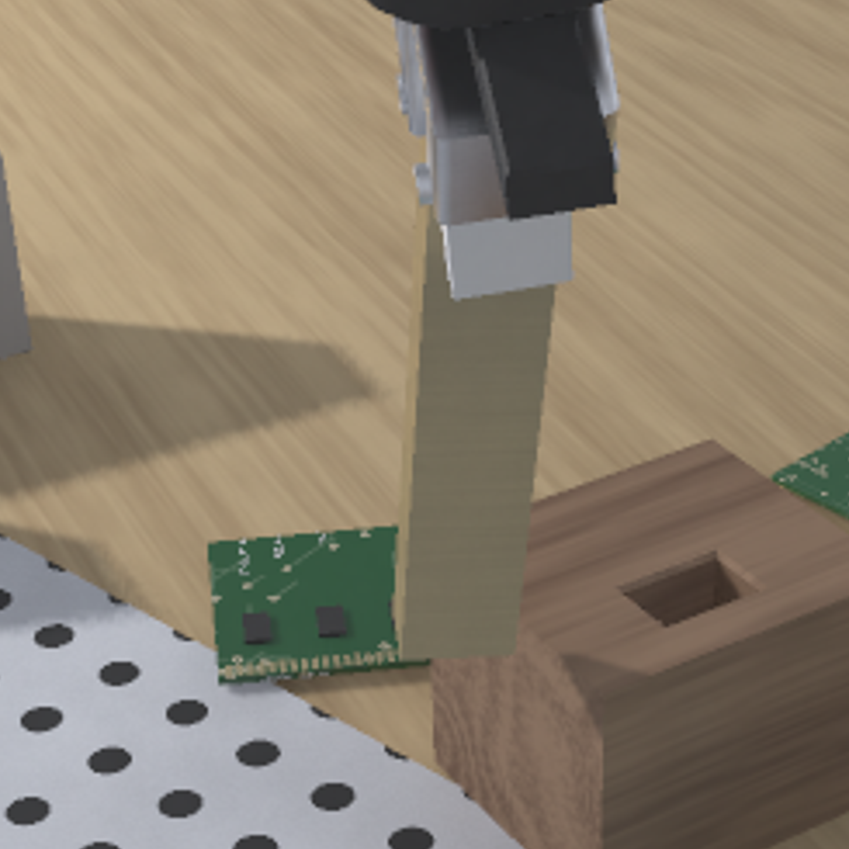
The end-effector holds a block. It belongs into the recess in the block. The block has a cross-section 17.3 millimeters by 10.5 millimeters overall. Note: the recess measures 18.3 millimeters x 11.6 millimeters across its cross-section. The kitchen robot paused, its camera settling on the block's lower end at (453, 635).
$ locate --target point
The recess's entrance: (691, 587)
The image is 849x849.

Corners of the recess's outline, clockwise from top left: (623, 588), (716, 553), (760, 586), (666, 623)
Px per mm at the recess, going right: 6.3
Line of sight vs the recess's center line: 56 deg
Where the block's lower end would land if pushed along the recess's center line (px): (454, 660)
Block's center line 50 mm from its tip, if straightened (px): (444, 336)

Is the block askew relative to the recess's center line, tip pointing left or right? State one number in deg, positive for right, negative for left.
-5

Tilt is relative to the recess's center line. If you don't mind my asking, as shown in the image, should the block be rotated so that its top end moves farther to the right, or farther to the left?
Its top end should move 5° farther to the left.

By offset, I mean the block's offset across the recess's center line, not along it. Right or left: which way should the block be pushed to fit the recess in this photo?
It should be pushed to the right.

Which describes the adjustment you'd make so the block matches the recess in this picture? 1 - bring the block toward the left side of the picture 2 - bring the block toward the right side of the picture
2

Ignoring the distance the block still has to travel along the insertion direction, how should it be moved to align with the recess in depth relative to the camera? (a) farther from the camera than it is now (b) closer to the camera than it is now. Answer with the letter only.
a

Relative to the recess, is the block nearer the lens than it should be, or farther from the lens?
Nearer

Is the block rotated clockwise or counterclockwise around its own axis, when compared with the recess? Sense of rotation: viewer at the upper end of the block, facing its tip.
Clockwise

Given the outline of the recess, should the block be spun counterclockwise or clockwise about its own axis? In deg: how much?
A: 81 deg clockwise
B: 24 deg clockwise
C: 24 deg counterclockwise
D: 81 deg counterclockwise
C

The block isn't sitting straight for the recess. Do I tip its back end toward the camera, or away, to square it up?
Away

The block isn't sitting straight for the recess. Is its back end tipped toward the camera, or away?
Toward
